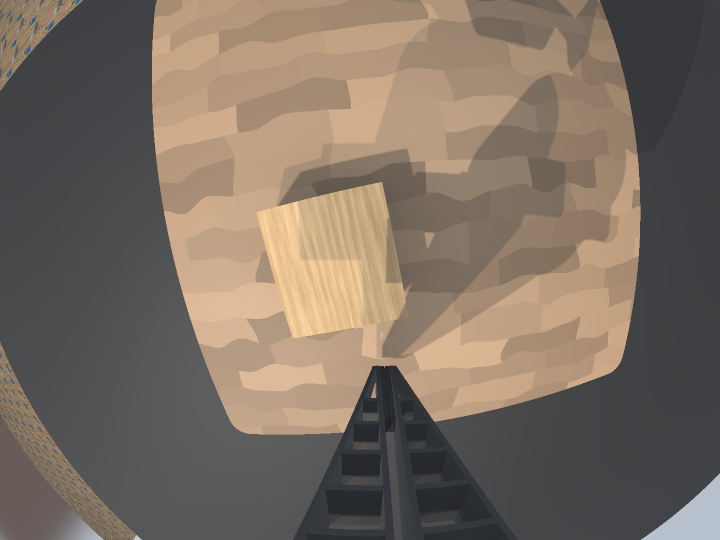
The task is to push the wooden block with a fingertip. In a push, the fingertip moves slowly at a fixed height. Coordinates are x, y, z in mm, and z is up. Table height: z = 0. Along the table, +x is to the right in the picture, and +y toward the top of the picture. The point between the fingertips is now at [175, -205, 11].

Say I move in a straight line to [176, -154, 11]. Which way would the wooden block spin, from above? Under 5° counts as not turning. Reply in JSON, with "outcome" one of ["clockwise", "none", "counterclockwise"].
{"outcome": "counterclockwise"}
